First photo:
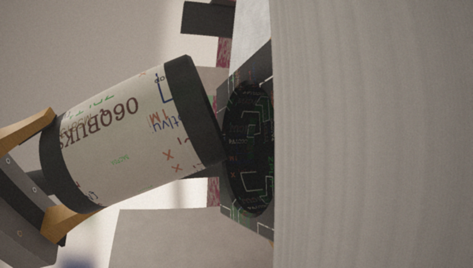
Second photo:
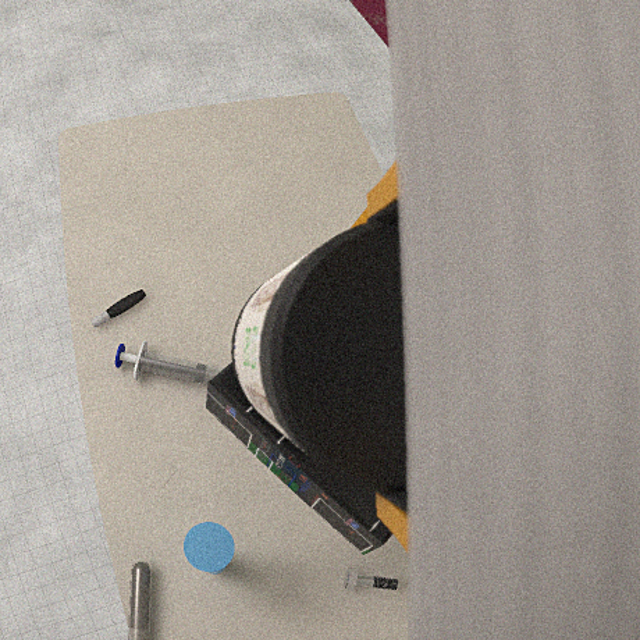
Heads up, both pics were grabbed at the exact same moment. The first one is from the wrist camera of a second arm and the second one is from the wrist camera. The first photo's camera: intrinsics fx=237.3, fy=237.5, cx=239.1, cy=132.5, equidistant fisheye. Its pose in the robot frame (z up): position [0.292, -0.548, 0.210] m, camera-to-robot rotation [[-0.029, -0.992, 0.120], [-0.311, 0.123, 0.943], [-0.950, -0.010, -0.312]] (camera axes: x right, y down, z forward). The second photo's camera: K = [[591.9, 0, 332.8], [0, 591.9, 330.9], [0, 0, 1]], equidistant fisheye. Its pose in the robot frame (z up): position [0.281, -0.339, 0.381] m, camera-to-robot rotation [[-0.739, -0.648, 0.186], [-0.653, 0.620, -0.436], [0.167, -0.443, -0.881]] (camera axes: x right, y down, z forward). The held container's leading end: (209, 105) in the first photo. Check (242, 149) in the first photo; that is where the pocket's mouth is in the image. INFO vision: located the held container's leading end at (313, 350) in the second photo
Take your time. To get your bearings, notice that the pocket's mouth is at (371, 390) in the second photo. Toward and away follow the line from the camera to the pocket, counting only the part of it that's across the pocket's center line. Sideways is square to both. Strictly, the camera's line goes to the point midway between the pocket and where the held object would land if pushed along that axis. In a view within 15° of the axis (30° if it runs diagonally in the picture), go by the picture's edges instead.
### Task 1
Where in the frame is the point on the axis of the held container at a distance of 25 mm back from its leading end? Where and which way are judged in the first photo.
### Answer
(167, 122)
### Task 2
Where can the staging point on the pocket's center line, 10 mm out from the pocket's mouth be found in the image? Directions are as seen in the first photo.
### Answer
(224, 149)
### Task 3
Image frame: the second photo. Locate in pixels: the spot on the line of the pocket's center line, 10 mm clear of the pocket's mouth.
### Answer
(379, 379)
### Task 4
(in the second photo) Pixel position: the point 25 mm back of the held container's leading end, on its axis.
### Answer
(331, 351)
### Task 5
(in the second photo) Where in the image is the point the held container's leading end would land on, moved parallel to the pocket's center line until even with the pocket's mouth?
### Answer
(306, 366)
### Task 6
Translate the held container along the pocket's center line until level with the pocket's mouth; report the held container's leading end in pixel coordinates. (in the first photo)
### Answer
(232, 106)
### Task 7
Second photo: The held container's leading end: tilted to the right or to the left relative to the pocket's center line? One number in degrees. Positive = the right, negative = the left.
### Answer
-15.2
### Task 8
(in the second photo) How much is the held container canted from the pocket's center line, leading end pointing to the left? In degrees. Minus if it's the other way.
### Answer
15.2
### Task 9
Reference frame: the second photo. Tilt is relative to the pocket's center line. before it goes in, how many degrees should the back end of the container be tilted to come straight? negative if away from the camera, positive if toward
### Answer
-24.0°
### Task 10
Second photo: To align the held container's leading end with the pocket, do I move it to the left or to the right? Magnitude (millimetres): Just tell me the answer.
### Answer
26 mm right
